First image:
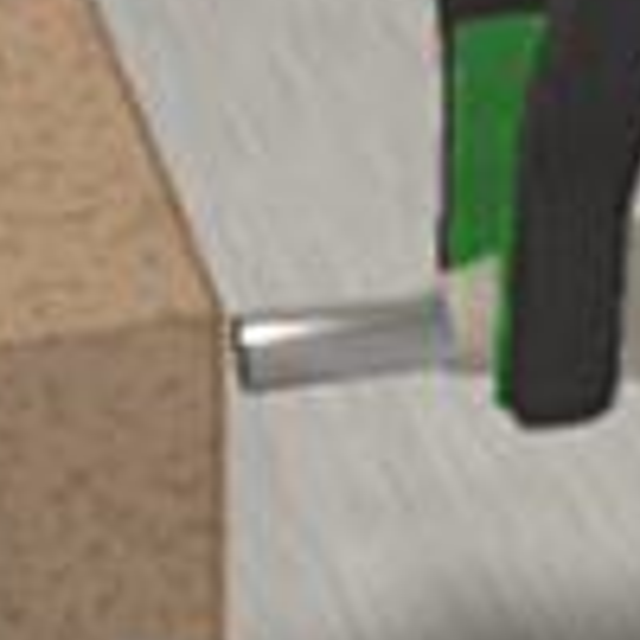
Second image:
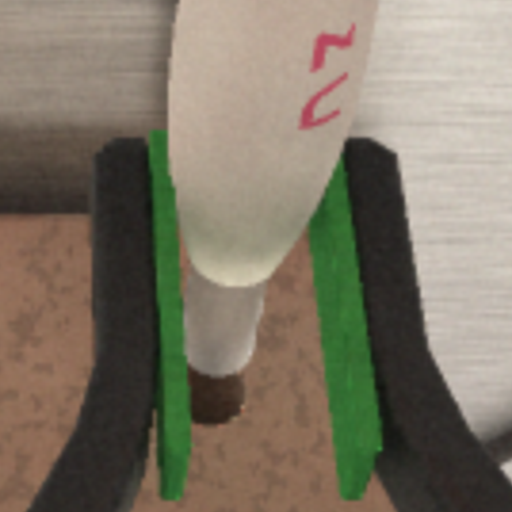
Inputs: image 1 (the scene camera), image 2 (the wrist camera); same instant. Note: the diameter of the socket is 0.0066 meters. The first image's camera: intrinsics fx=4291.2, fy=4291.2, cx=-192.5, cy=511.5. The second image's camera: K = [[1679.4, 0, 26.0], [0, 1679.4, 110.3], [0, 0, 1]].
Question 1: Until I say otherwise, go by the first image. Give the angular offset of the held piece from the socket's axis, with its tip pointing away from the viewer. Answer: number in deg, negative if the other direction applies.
0

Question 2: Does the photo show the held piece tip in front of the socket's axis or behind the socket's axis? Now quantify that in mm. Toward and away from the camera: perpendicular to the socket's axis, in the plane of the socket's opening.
Behind, 1 mm
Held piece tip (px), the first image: (239, 353)
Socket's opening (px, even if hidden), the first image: (177, 338)
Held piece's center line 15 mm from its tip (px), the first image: (435, 327)
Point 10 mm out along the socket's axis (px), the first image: (308, 321)
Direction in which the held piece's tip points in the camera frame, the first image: [-0.99, 0.14, -0.09]
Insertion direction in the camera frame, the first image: [-0.99, 0.13, -0.09]
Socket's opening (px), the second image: (207, 389)
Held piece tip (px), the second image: (215, 344)
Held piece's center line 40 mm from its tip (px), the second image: (270, 43)
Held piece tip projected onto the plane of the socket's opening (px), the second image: (210, 371)
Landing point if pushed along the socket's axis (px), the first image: (178, 361)
